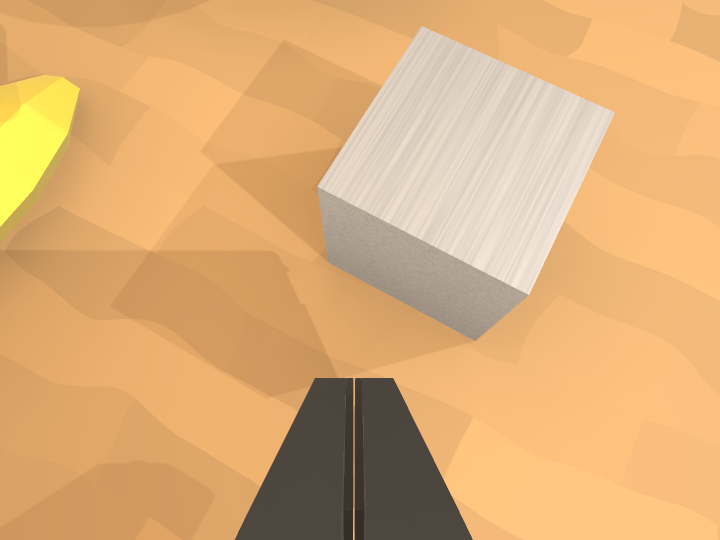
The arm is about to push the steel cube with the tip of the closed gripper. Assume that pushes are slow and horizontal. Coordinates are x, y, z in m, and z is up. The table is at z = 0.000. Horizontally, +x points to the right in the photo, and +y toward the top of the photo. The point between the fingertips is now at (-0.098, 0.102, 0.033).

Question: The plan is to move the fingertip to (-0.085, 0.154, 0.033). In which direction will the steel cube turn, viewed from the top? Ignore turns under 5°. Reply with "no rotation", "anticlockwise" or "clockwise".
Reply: clockwise

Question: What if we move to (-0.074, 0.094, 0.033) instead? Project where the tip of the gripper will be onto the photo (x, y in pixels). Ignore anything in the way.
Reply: (499, 455)

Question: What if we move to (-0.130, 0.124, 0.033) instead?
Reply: (178, 279)
